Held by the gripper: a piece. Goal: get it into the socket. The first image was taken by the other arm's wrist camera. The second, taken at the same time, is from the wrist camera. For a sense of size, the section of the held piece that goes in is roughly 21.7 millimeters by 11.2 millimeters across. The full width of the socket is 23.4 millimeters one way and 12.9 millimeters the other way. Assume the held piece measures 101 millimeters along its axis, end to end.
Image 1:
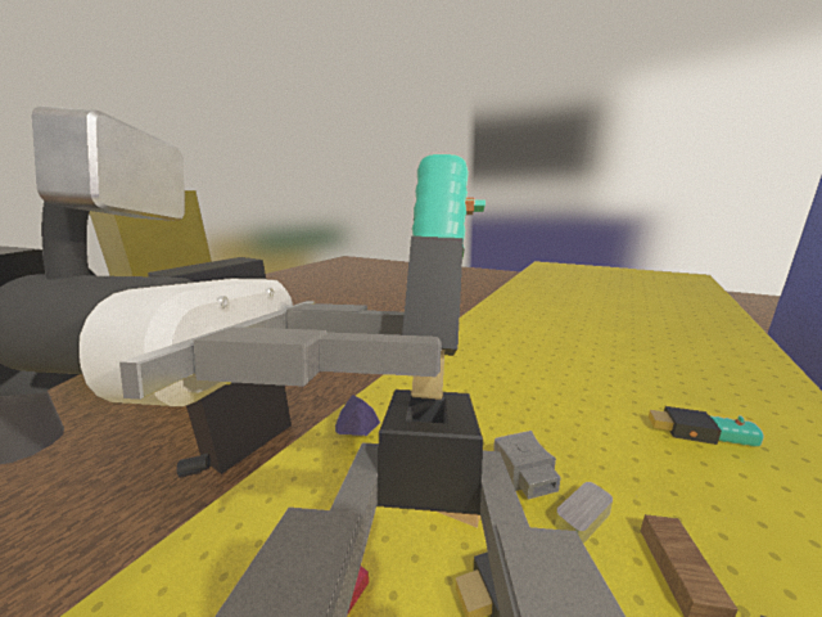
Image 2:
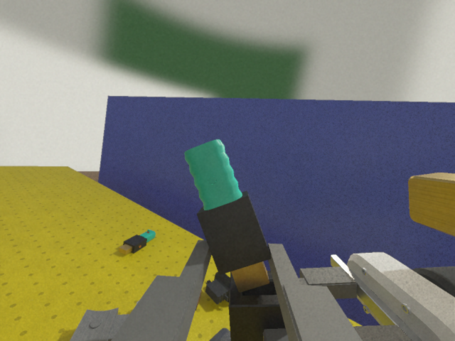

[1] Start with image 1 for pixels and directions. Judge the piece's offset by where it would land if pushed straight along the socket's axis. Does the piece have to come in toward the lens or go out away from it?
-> in

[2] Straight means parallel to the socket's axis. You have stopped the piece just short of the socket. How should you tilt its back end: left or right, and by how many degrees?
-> Left, 2°

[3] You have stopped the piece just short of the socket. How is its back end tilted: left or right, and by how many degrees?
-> Right, 2°

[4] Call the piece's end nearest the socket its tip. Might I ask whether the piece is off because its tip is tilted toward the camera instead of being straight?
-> Yes
